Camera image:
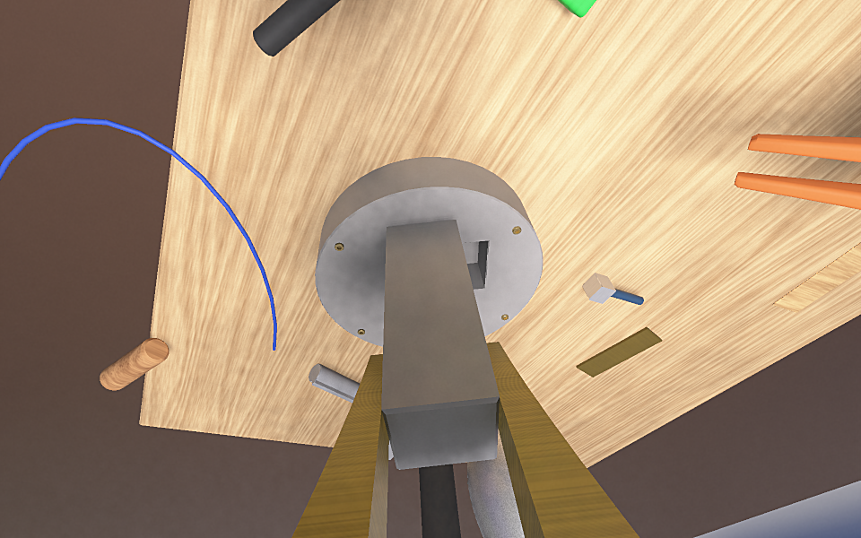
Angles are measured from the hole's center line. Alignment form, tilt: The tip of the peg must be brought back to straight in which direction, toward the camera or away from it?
The tip must be brought back 7° toward the camera.

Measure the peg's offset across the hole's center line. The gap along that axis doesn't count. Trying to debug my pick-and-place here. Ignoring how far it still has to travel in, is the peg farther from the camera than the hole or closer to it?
Closer

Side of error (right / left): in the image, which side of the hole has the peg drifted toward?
Left
